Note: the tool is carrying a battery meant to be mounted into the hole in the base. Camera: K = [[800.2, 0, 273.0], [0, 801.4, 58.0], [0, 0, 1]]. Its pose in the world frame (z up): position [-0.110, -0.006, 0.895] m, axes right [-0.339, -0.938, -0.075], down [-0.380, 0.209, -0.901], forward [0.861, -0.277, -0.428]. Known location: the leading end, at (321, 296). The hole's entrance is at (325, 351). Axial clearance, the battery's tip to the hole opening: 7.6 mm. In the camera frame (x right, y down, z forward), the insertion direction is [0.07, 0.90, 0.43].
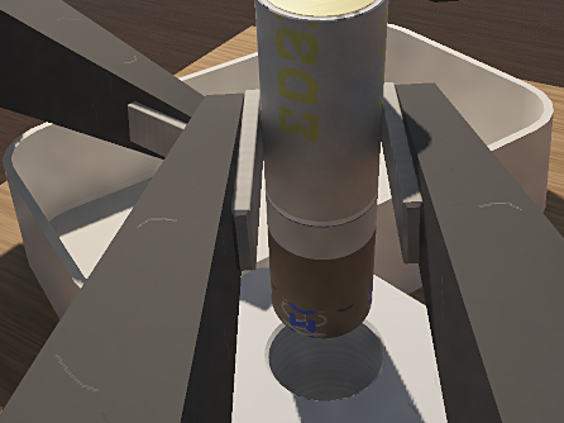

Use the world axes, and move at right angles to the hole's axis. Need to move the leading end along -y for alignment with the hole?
No

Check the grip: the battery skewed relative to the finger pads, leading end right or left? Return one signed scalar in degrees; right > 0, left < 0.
-2

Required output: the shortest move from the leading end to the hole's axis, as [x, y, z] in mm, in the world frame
[-5.3, 1.9, 0.0]

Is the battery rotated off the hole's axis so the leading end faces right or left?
Left

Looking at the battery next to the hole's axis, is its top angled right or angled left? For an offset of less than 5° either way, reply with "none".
none

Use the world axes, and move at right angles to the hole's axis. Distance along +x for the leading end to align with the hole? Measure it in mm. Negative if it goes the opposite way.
-5.3

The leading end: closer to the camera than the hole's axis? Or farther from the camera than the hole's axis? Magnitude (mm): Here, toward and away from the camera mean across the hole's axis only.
5.6 mm farther

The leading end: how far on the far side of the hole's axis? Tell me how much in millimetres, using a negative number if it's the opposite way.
5.6

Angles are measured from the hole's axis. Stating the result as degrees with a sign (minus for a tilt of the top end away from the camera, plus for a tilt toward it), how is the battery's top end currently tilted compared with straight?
+9°

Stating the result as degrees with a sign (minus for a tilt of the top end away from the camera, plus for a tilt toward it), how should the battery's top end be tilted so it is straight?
-9°
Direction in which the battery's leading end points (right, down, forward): [0.03, 0.82, 0.57]
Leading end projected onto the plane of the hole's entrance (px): (323, 328)
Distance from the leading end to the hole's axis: 5.6 mm
